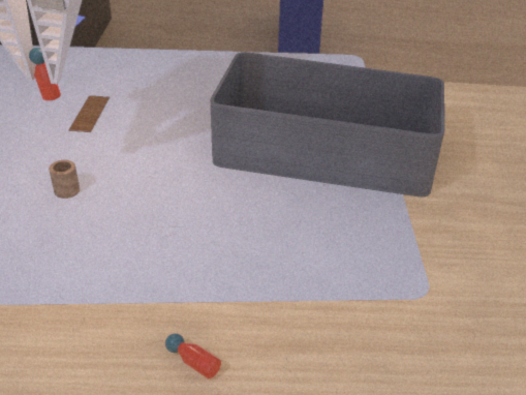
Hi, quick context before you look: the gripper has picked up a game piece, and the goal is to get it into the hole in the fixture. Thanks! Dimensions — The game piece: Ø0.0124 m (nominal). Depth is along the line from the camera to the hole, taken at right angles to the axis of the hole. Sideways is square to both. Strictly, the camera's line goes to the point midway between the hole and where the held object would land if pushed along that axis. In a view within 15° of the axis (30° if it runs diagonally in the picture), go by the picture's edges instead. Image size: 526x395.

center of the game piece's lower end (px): (51, 96)
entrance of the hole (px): (62, 166)
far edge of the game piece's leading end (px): (51, 93)
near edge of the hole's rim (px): (63, 171)
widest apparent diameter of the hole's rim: 19 px
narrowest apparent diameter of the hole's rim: 10 px
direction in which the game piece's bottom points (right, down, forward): [0.04, 0.78, 0.62]
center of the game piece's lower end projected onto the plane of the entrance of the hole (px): (65, 163)
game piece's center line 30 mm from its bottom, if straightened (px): (43, 56)
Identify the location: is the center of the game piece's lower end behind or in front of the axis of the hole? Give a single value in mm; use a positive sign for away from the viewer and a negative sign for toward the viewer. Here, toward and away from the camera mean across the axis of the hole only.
2.7
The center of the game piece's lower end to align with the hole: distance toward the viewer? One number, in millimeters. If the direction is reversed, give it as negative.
2.7
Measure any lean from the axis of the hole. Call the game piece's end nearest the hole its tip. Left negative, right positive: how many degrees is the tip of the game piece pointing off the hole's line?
6°
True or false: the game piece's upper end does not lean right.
true
